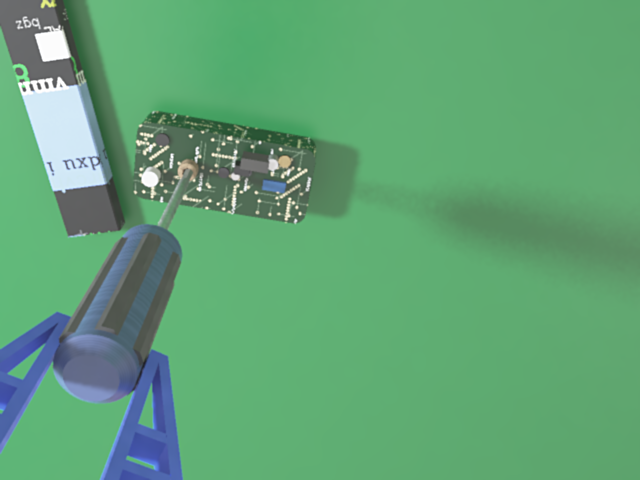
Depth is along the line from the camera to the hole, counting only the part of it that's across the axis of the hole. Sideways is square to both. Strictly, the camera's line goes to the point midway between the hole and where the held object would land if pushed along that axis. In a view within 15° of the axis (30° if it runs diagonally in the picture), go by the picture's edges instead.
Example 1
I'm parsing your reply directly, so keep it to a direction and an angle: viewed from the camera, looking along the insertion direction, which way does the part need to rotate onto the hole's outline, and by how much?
counterclockwise 17°
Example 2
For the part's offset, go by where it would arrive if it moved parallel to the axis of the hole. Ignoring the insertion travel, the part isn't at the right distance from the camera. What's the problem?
It's too close to the camera.
